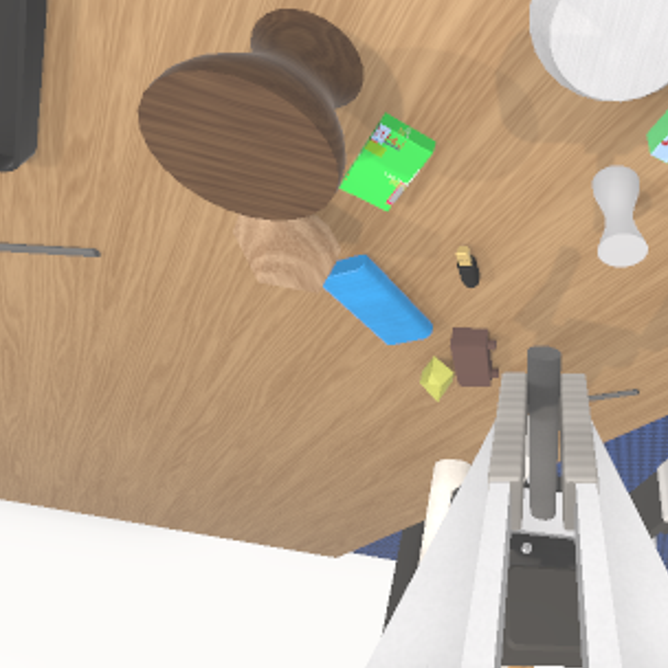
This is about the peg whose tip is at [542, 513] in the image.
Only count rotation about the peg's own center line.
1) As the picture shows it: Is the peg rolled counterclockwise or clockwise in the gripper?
Clockwise
